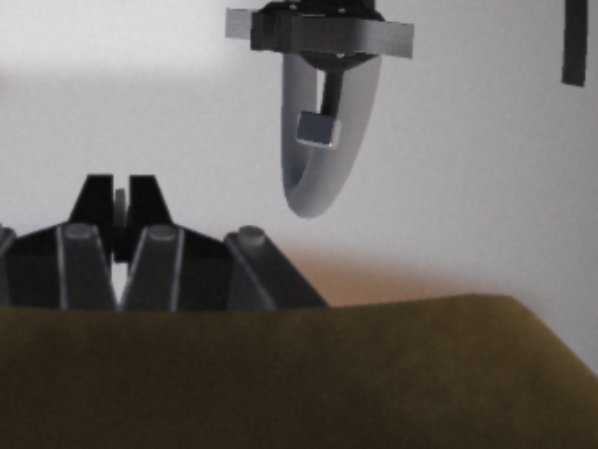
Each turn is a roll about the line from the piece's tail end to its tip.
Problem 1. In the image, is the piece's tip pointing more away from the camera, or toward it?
Away
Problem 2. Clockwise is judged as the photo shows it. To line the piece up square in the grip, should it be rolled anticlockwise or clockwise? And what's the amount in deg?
7° clockwise
